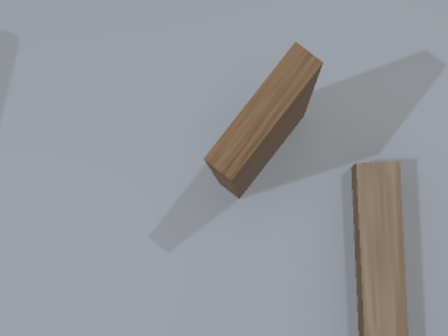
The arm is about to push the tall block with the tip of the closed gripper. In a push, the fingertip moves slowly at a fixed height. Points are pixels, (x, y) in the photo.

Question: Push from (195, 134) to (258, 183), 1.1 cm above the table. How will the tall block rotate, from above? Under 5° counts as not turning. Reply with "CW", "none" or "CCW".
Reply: CCW
